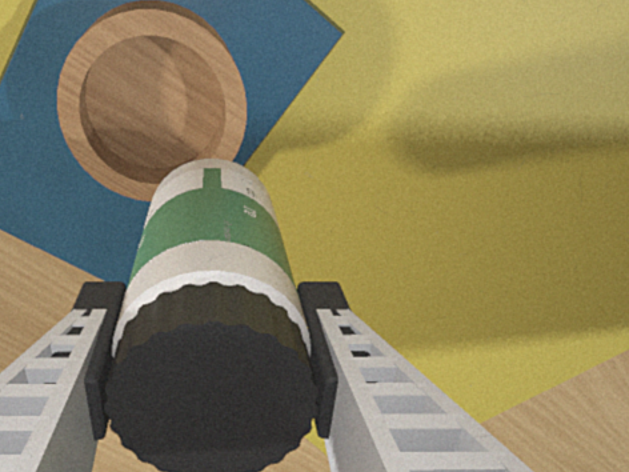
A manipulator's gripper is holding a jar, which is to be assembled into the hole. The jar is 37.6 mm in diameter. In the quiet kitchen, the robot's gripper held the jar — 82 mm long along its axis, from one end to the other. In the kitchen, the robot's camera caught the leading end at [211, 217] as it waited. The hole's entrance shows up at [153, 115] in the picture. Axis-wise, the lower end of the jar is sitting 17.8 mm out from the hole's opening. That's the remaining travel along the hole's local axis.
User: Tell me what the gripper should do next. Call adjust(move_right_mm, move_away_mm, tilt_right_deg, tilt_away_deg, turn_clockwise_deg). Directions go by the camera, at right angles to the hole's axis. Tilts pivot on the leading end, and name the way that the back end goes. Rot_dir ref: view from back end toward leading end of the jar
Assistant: adjust(-16.4, -25.7, 3, 5, 0)
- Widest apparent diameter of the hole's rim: 152 px
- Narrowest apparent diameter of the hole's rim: 143 px
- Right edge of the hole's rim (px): [226, 114]
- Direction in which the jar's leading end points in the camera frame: [-0.02, -0.52, 0.86]
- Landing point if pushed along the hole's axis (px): [208, 193]
